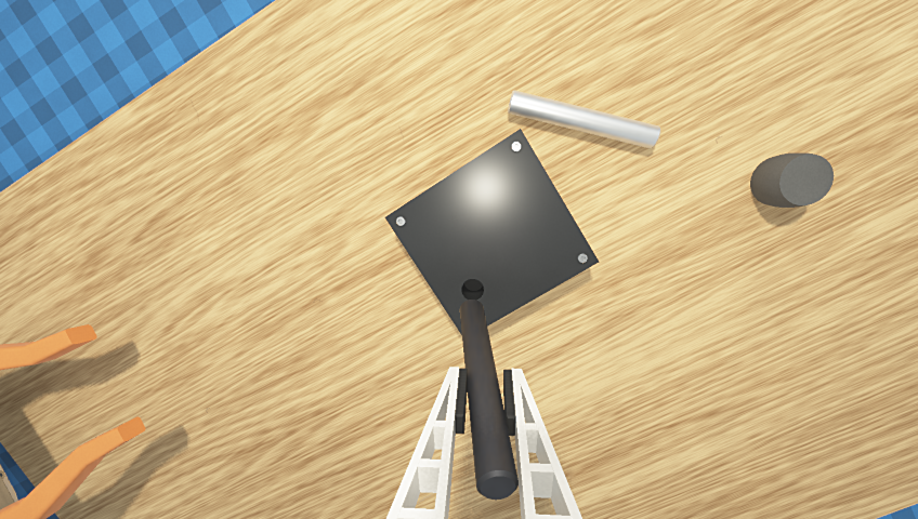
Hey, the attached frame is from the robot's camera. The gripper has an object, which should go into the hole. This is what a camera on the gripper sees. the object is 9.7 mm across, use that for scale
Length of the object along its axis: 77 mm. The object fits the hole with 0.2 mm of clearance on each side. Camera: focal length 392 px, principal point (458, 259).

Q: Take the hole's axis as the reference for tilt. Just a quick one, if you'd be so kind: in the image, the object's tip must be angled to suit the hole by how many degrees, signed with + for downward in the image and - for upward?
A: +15°
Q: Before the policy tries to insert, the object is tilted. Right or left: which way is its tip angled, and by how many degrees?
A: Left, 7 degrees
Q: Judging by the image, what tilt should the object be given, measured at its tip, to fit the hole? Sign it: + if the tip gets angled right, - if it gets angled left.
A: 7°
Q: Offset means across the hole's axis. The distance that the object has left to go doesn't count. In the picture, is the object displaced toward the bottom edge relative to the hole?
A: Yes
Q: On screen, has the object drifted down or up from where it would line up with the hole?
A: Down
